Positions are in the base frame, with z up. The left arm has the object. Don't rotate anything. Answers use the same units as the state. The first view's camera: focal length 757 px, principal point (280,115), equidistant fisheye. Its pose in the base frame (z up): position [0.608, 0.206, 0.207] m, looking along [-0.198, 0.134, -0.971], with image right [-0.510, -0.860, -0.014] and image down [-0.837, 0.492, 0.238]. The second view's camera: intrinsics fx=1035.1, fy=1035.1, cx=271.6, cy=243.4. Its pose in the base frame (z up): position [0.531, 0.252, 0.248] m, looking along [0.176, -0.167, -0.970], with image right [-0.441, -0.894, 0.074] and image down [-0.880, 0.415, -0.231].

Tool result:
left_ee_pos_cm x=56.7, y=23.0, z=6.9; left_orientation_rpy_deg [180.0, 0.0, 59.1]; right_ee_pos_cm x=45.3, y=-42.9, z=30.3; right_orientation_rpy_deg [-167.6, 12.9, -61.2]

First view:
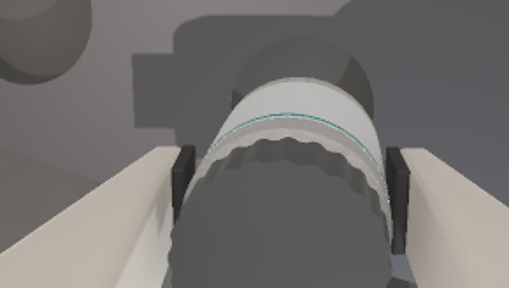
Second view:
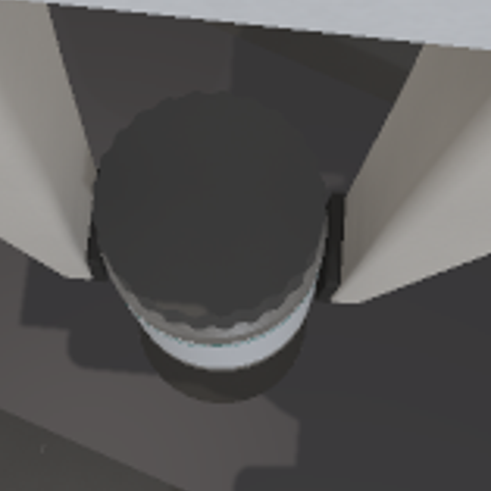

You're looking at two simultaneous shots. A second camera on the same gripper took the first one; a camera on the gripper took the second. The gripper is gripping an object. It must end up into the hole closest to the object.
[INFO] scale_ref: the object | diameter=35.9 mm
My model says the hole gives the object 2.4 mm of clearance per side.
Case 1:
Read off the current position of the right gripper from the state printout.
x=45.3, y=-42.9, z=30.3
